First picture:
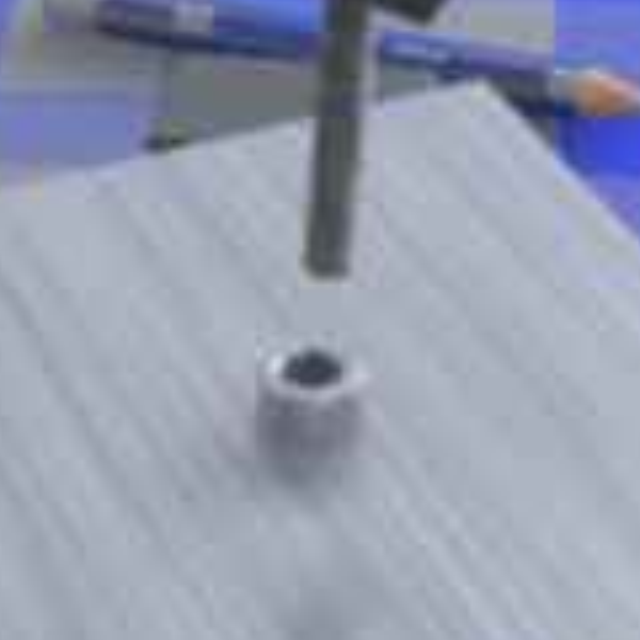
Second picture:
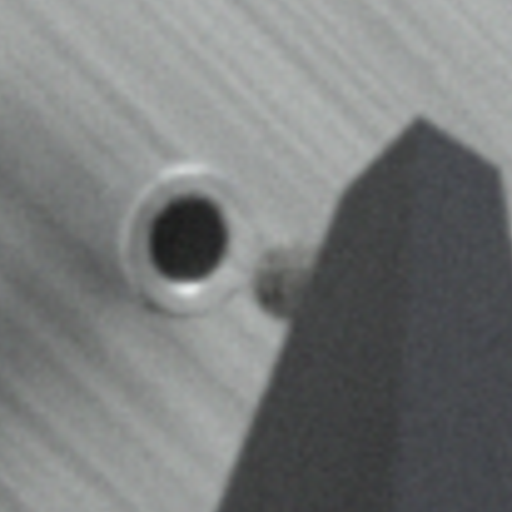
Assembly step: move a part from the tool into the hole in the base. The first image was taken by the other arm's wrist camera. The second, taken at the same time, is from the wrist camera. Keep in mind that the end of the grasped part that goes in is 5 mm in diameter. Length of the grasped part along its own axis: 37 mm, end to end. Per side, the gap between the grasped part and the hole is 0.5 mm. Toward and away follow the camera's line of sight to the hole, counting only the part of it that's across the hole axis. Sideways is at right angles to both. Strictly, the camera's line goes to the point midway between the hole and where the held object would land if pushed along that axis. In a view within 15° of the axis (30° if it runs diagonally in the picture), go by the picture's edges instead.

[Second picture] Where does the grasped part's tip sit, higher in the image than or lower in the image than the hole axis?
lower
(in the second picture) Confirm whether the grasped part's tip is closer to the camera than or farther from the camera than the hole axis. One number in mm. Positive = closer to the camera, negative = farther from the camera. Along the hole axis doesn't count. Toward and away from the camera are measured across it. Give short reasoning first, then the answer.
The second picture: tip at (283, 280), hole at (190, 241)
The first picture: tip at (328, 268), hole at (310, 367)
Let g be the gap along the axis, d the offset away from the second picture's camera, and s the offset downward in the second picture
s ≈ 0.6 mm
In the second picture it looks 6.7 mm out along the axis: 0.33 g + 0.94 d - 0.01 s = 6.7
In the first picture it looks 9.0 mm out along the axis: 0.82 g - 0.39 d - 0.43 s = 9.0
Solving: g = 12.6 mm, d = 2.7 mm
Final answer: -2.7
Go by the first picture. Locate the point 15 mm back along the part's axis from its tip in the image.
(341, 118)
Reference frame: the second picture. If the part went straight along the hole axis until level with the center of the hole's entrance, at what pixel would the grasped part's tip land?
(221, 261)
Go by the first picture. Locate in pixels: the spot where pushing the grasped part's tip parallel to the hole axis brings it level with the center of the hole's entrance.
(327, 381)
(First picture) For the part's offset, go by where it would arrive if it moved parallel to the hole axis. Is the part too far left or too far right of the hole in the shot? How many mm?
Right, 1.6 mm
